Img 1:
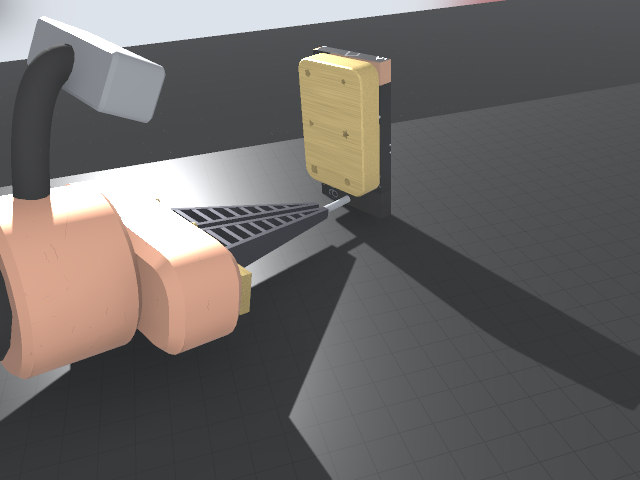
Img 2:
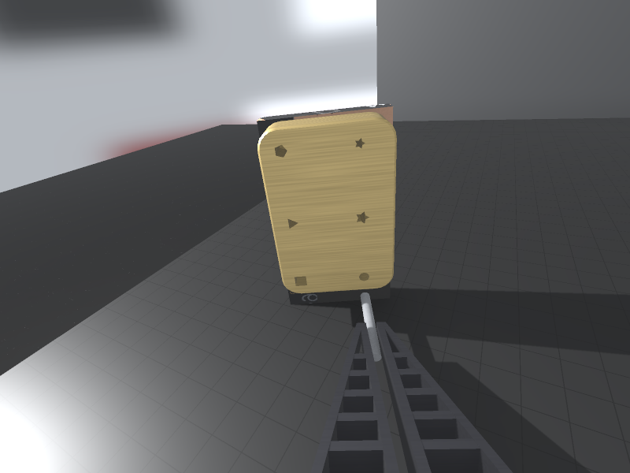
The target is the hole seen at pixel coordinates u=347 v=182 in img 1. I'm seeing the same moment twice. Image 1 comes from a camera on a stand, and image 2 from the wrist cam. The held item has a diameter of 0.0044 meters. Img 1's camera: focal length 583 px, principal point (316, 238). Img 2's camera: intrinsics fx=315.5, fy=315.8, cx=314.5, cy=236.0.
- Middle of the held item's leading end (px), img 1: (347, 198)
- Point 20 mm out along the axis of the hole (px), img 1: (323, 193)
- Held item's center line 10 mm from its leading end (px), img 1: (336, 204)
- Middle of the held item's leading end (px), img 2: (364, 295)
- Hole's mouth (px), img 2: (364, 276)
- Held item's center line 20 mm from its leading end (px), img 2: (370, 326)
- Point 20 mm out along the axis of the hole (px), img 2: (369, 305)
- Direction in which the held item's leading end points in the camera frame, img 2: [0.02, -0.49, 0.87]
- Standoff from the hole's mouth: 0.1 mm
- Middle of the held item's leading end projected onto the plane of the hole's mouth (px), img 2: (364, 295)
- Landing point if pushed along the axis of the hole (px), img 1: (347, 198)
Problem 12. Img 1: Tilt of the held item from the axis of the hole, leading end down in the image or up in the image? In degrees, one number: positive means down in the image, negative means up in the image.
0
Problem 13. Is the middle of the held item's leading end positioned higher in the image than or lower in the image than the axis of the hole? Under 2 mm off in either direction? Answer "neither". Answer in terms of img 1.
Lower
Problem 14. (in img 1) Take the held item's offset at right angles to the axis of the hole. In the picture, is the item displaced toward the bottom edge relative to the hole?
Yes
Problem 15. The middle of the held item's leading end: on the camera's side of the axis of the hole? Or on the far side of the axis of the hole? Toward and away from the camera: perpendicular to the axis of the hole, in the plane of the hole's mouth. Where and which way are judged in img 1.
Far side
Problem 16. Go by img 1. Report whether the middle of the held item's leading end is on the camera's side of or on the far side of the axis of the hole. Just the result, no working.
Far side
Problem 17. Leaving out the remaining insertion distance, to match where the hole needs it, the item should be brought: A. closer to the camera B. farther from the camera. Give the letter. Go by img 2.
A
